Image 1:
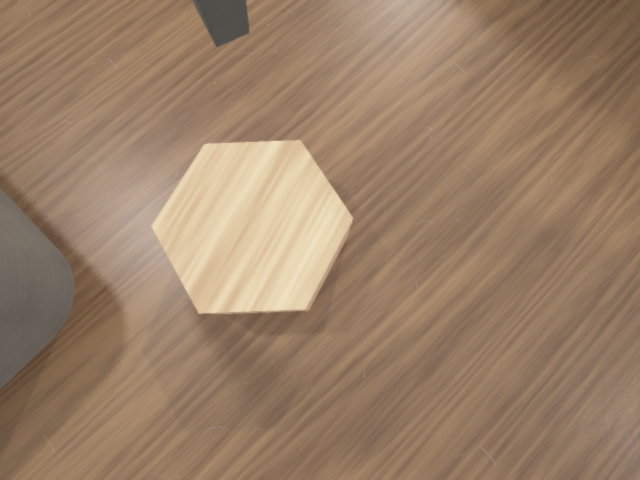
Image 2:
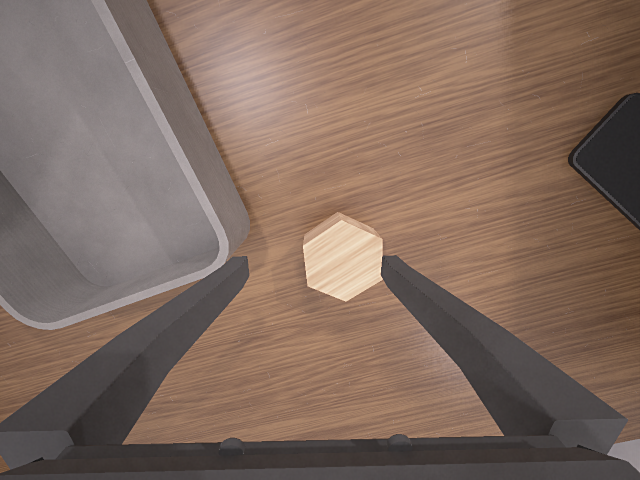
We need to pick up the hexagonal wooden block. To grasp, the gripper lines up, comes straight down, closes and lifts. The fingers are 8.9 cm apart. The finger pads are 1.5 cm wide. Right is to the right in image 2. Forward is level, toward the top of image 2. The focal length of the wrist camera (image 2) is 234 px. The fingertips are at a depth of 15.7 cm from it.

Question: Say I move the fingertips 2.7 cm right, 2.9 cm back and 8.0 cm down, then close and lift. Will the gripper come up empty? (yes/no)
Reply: no

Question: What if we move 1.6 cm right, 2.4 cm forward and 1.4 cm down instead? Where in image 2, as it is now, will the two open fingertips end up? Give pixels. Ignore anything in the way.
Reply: (274, 226) and (402, 225)

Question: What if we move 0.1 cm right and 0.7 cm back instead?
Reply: (251, 276) and (382, 275)

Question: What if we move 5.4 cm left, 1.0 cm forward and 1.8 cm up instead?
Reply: (143, 264) and (298, 263)

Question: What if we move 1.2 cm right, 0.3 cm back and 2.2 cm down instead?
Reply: (272, 256) and (389, 256)
